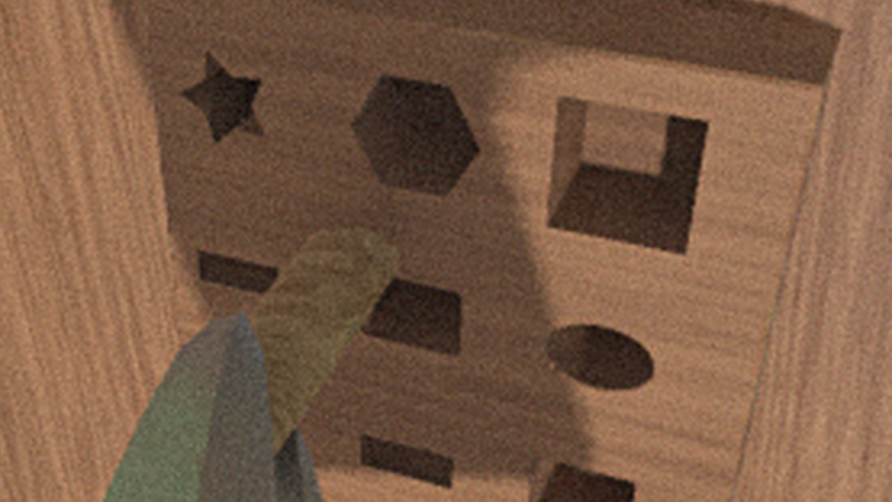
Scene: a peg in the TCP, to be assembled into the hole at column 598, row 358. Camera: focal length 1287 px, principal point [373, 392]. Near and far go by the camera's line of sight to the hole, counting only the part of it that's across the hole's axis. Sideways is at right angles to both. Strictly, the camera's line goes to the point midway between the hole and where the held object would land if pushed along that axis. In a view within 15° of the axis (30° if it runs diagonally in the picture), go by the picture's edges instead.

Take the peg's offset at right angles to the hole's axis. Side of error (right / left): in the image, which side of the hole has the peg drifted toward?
Left
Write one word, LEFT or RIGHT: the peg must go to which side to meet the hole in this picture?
RIGHT
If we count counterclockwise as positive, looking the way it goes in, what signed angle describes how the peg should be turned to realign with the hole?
-18°
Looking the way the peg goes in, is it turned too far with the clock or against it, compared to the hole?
Against it
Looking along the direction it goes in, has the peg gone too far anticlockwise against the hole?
Yes
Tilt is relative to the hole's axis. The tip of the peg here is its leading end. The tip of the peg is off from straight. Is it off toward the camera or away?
toward
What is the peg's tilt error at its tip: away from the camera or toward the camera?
The tip is off by 5° toward the camera.
